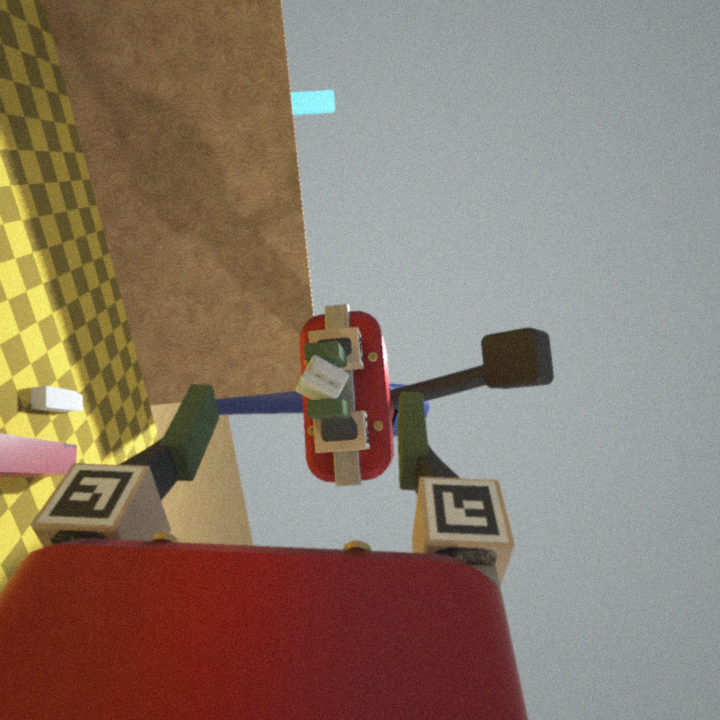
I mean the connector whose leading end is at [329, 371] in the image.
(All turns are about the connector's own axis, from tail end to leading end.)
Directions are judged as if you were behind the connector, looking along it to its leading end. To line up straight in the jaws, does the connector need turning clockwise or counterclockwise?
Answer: clockwise
